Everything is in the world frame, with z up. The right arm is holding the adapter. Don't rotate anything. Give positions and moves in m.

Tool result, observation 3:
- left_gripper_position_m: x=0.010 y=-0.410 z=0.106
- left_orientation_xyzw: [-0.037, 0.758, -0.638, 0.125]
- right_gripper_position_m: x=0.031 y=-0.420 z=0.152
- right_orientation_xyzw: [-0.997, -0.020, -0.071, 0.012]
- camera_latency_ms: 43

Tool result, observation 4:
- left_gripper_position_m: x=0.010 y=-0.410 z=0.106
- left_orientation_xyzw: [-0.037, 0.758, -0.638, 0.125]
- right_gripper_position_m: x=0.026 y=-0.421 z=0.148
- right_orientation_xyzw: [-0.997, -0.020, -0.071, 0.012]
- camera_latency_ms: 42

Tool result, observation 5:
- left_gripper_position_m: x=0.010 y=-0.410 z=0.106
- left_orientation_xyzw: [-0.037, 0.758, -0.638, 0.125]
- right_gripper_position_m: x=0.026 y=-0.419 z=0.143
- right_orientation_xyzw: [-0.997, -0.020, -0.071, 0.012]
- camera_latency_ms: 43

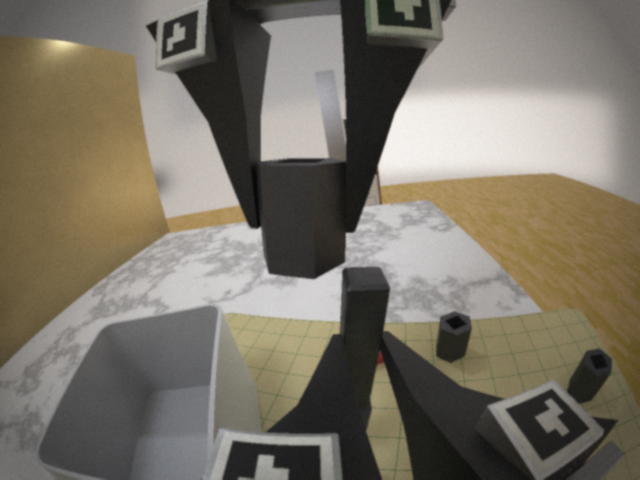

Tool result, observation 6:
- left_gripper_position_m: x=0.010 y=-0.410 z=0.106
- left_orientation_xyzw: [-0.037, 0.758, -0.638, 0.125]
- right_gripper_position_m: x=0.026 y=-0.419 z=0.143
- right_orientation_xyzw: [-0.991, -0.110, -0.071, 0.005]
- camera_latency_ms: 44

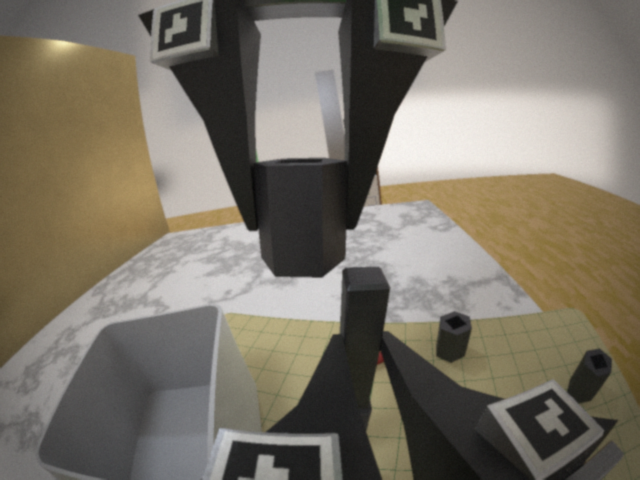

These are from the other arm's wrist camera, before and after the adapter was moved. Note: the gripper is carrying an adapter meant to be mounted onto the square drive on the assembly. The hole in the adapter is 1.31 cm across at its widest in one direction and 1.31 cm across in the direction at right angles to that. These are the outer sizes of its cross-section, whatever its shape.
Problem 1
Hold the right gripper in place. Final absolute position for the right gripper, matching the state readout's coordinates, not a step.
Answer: x=0.026 y=-0.419 z=0.143
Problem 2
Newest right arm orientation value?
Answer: [-0.991, -0.110, -0.071, 0.005]
